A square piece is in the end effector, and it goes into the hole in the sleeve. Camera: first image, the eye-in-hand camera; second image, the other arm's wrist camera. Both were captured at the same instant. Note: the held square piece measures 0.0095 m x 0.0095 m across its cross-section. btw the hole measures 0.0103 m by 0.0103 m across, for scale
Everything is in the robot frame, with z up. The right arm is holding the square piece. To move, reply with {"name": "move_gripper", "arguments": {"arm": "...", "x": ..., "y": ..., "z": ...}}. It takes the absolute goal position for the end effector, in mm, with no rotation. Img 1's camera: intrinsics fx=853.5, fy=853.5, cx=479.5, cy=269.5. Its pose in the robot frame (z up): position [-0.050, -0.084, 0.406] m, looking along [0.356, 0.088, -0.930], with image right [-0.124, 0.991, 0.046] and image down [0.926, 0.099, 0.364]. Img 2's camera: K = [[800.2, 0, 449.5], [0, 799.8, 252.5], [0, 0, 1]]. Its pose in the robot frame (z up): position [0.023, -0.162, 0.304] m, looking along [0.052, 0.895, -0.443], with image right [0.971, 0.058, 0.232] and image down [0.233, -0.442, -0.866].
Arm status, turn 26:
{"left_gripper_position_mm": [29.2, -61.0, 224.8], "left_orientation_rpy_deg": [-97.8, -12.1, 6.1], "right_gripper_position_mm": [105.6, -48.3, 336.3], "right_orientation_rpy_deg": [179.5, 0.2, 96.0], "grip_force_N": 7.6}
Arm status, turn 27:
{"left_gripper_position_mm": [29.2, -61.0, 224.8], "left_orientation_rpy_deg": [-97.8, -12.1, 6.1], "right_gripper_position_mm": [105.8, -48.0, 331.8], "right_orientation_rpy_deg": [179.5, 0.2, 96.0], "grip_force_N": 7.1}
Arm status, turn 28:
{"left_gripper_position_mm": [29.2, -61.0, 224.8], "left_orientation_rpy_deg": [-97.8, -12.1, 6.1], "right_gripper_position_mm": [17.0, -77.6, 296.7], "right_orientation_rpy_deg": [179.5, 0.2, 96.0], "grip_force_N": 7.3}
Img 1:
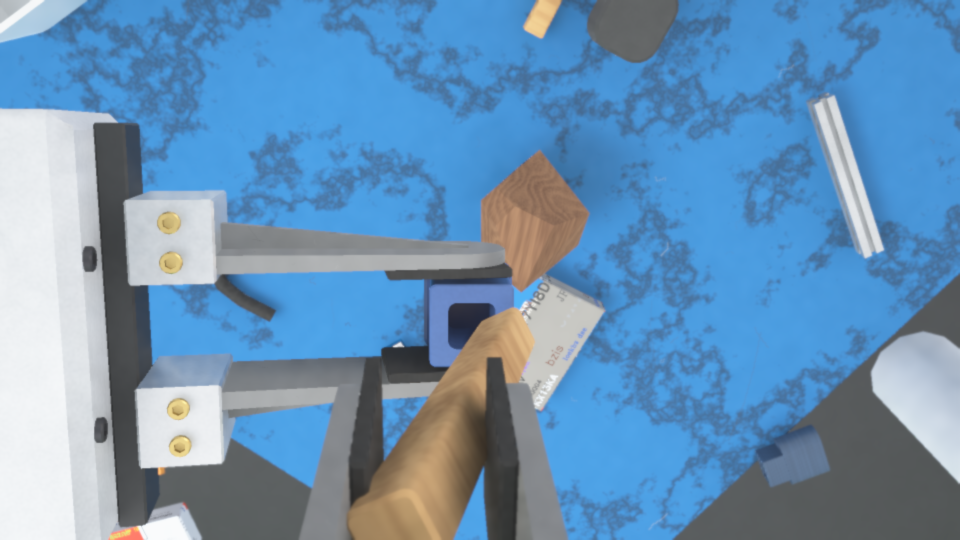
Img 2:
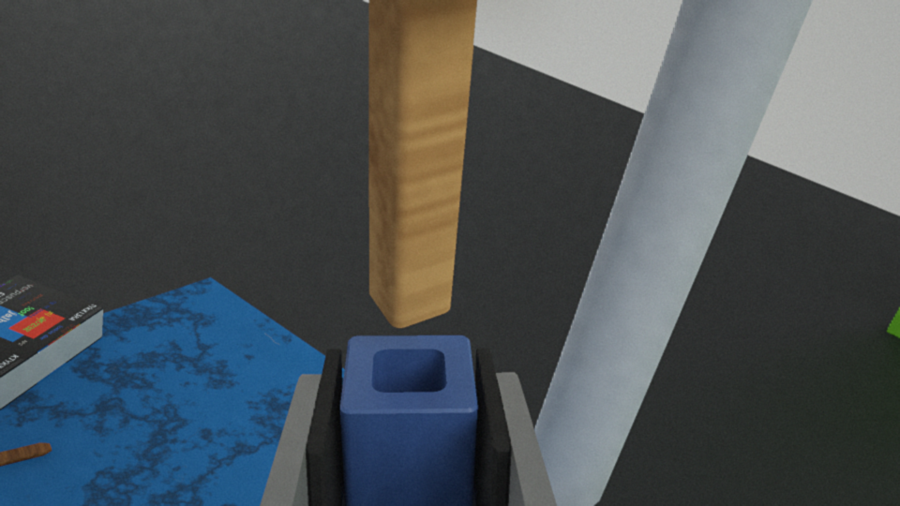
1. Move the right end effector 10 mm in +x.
{"name": "move_gripper", "arguments": {"arm": "right", "x": 27.0, "y": -77.6, "z": 296.7}}
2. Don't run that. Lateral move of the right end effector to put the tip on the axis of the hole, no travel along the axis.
{"name": "move_gripper", "arguments": {"arm": "right", "x": 17.7, "y": -84.7, "z": 296.7}}
